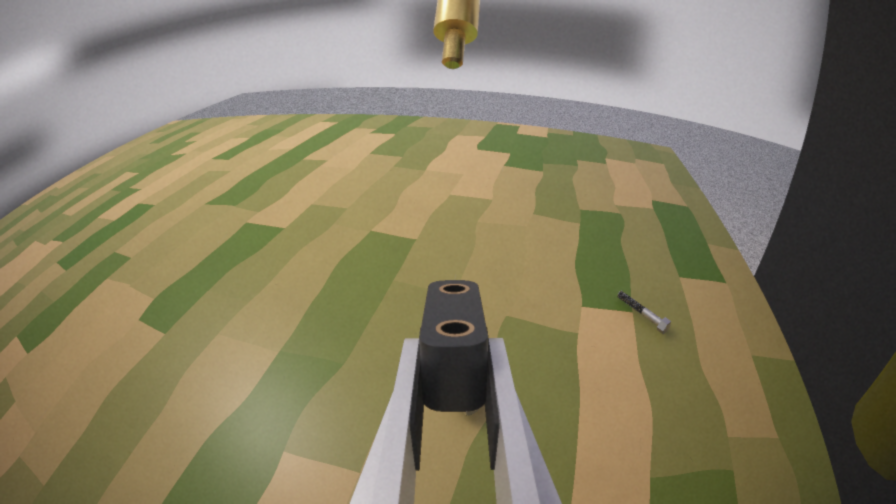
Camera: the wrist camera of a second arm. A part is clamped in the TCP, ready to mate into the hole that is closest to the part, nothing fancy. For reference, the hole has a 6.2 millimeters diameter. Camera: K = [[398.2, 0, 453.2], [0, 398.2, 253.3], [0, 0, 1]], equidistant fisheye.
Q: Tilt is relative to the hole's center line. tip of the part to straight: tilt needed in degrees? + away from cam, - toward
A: +21°
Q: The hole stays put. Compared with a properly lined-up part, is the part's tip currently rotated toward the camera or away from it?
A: The tip is rotated 21° toward the camera.
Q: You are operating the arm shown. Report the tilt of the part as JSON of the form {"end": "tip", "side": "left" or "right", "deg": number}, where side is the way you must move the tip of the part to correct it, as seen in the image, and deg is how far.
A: {"end": "tip", "side": "right", "deg": 5}
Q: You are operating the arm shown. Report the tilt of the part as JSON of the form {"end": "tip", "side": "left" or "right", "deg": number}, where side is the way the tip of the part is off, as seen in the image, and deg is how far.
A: {"end": "tip", "side": "left", "deg": 5}
